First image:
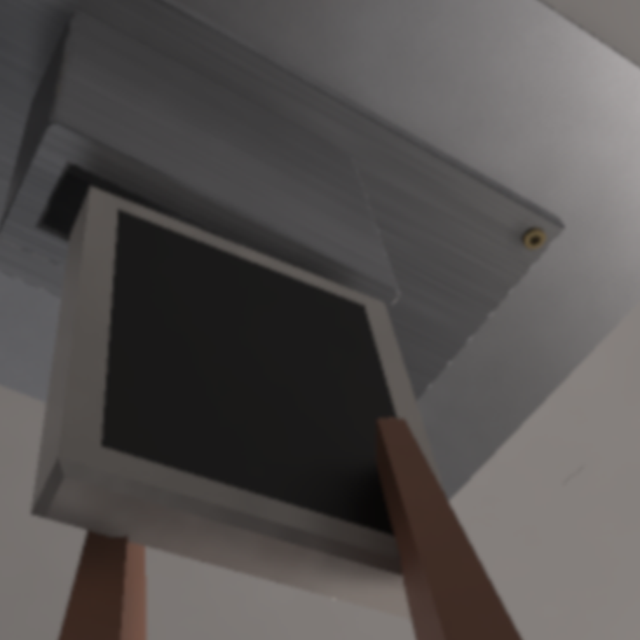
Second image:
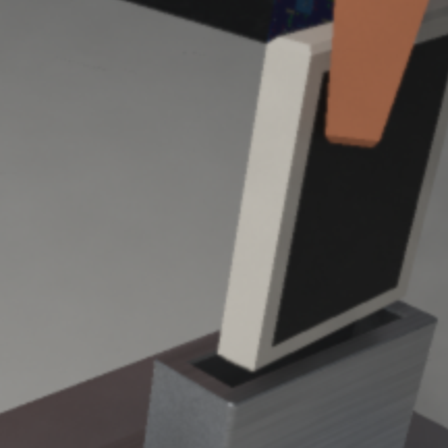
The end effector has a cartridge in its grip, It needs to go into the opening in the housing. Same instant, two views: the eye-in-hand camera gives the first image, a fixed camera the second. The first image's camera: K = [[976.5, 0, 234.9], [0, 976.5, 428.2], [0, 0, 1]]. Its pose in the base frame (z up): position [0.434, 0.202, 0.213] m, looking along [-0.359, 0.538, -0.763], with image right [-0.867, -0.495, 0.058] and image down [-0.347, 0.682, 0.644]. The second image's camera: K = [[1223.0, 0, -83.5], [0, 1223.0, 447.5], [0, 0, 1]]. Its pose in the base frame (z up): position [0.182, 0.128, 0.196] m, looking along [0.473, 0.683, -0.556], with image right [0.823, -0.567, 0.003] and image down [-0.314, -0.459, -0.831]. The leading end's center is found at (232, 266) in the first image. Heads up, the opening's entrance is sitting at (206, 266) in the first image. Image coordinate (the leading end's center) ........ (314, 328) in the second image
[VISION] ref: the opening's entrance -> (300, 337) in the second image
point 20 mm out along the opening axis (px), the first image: (210, 332)
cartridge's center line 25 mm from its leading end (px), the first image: (242, 353)
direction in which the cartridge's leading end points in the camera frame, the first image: [-0.06, -0.64, 0.76]
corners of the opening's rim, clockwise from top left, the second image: (190, 362), (361, 295), (404, 315), (232, 386)
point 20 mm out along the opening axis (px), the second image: (317, 254)
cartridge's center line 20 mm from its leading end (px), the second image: (332, 243)
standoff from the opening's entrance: 0.50 cm
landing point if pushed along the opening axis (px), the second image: (310, 349)
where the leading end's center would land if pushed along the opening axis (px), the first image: (231, 250)
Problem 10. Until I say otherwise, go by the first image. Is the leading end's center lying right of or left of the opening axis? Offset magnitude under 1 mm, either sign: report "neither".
right
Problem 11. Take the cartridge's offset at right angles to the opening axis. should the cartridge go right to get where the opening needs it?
no
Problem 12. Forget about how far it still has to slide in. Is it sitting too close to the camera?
Yes
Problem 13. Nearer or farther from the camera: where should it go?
farther
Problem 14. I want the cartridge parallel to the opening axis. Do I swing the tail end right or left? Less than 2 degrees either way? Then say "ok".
ok
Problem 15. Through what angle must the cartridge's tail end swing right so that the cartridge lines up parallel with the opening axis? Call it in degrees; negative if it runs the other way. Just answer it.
0
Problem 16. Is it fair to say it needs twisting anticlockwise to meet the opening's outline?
No
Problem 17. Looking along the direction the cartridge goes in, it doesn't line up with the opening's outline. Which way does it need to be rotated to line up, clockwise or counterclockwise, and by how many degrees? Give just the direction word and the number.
clockwise 4
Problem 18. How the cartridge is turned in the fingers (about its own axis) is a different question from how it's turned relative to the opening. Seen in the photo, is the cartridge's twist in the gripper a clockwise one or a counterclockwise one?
It's a clockwise twist.
